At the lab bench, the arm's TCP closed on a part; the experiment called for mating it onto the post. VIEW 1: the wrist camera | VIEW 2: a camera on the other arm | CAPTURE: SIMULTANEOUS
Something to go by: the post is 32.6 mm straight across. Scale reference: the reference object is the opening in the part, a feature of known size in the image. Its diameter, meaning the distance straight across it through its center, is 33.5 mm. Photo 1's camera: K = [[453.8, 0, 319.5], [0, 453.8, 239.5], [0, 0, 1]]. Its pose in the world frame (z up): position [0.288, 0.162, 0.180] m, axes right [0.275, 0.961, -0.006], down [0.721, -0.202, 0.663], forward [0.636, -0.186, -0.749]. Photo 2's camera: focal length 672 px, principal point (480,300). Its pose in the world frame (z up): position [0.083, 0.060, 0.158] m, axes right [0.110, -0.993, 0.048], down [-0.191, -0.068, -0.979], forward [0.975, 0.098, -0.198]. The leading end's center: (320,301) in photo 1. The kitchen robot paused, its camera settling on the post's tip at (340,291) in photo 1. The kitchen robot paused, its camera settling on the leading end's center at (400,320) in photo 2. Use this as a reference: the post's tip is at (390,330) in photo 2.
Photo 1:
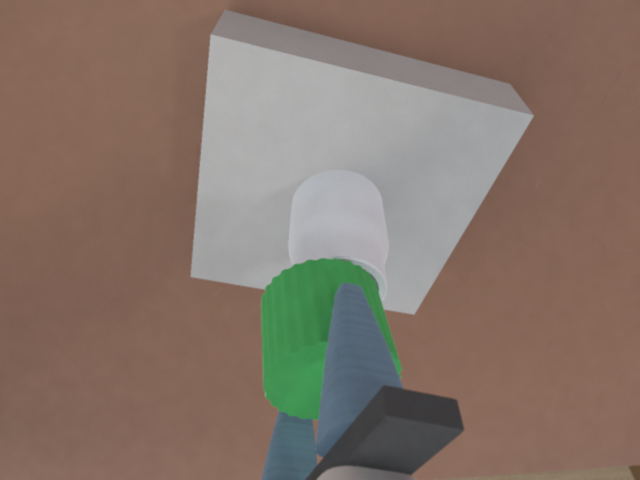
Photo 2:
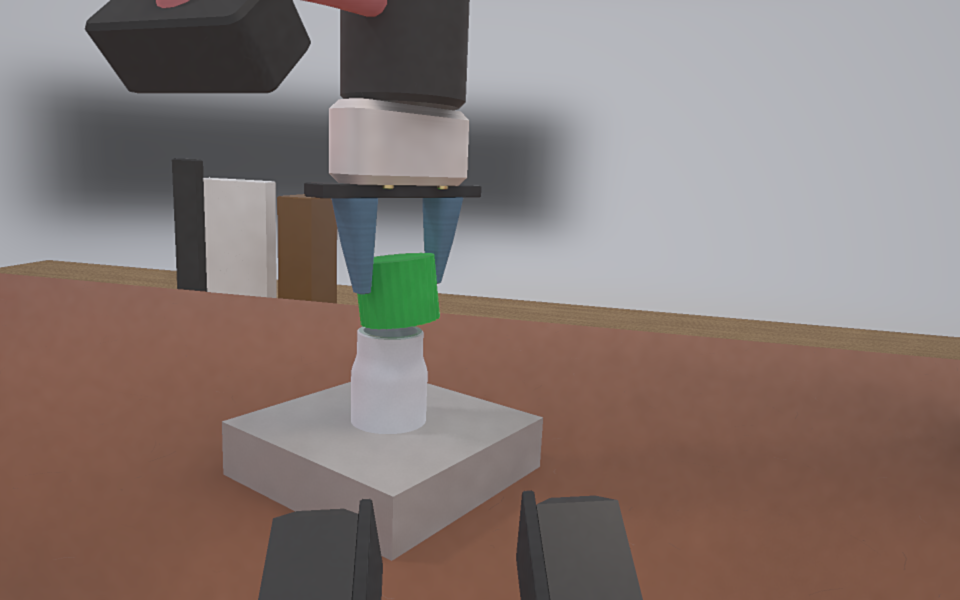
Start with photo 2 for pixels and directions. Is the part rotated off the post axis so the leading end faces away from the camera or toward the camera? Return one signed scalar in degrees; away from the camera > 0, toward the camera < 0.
-2
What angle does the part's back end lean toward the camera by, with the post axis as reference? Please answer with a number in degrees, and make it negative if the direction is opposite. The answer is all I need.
-2
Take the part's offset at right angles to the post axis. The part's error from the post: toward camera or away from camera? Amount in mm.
Toward camera, 5.5 mm.
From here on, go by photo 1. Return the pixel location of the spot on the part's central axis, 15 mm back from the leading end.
(326,338)
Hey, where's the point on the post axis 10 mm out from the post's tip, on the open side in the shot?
(340,314)
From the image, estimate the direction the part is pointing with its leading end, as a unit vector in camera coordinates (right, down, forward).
[-0.12, -0.64, 0.76]
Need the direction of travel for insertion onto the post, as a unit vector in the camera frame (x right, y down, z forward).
[0.01, -0.66, 0.75]
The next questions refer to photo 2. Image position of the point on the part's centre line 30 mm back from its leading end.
(394,259)
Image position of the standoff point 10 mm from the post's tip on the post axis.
(391,310)
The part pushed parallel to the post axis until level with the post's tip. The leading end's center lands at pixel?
(400,333)
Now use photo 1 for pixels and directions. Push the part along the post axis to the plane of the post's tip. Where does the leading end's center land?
(320,286)
